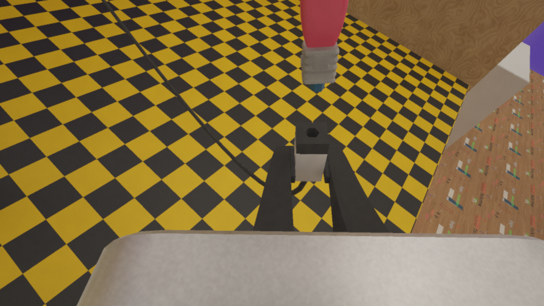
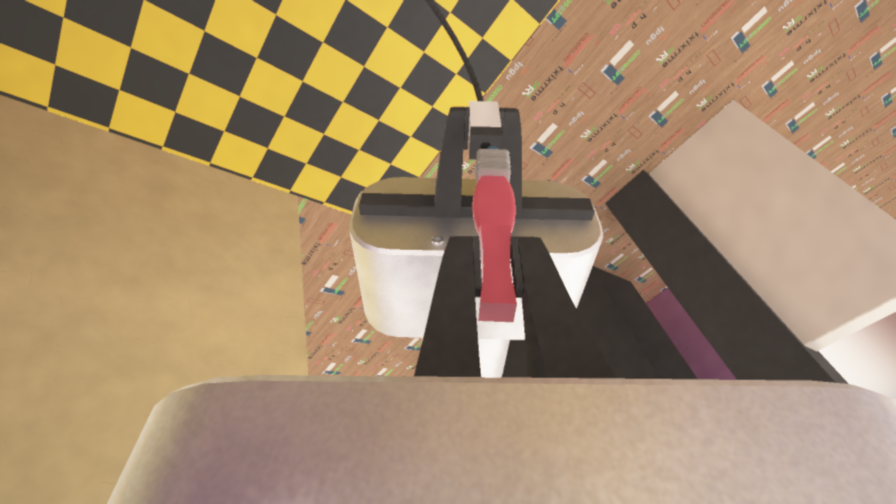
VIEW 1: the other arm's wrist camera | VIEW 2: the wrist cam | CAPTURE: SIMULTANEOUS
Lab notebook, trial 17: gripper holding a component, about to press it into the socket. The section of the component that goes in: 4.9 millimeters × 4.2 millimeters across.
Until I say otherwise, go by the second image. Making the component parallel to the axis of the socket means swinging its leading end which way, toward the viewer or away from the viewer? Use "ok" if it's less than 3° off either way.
ok

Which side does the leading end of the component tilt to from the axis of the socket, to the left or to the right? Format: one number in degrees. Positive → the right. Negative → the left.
+2

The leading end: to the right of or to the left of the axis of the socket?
Right

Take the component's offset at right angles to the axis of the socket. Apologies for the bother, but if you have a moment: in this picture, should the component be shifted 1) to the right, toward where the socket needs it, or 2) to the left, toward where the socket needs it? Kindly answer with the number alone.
2

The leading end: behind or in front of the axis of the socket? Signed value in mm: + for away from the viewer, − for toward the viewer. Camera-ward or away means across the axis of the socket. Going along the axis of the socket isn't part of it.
-7.4

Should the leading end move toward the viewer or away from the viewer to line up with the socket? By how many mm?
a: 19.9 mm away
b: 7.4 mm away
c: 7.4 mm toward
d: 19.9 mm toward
b
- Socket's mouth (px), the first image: (312, 132)
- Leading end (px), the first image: (317, 88)
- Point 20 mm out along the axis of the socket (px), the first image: (318, 86)
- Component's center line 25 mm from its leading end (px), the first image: (323, 8)
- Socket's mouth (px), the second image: (485, 147)
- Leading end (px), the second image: (492, 151)
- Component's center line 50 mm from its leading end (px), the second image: (495, 265)
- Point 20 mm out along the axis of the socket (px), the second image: (488, 182)
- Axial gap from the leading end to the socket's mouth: 13.4 mm
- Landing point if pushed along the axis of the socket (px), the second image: (489, 129)
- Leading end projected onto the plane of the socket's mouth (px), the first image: (313, 117)
